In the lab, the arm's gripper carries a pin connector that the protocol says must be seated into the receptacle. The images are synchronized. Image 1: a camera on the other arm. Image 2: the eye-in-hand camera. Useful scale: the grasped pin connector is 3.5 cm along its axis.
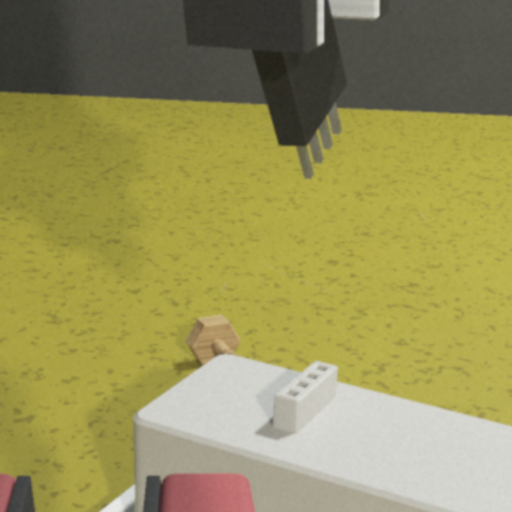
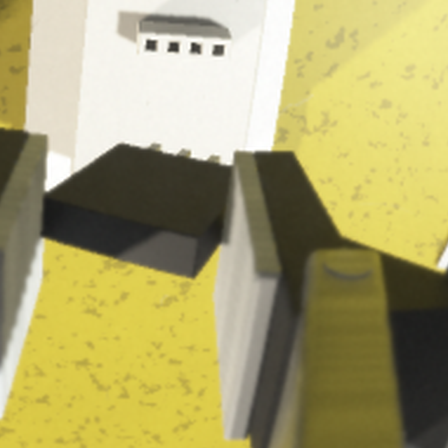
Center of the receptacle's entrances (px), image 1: [307, 379]
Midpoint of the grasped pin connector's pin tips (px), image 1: [323, 153]
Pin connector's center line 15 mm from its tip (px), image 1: [307, 88]
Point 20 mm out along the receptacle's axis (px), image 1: [312, 297]
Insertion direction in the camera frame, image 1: [-0.03, 0.89, 0.46]
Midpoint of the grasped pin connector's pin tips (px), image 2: [200, 156]
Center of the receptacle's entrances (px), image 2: [185, 47]
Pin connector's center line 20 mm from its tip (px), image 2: [158, 197]
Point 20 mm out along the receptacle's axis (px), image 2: [192, 80]
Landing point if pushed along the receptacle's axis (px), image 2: [180, 51]
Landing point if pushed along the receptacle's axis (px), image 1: [309, 382]
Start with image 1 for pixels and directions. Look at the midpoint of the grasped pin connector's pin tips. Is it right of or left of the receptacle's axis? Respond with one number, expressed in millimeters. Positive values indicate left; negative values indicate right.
-0.5
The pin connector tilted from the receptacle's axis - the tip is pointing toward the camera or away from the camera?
Away
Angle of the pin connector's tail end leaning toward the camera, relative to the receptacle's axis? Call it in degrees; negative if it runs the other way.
19
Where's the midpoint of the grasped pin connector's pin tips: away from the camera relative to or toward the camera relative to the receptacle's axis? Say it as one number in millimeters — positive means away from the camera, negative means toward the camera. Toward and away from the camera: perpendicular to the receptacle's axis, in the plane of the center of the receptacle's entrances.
-1.3
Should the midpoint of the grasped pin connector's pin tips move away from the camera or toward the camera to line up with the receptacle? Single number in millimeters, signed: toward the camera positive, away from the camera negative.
-1.3
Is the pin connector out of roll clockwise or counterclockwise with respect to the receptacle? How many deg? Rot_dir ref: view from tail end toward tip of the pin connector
1 degree counterclockwise
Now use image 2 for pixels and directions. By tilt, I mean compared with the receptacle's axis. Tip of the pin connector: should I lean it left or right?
Left.
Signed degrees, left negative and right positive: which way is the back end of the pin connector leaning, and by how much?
-20°
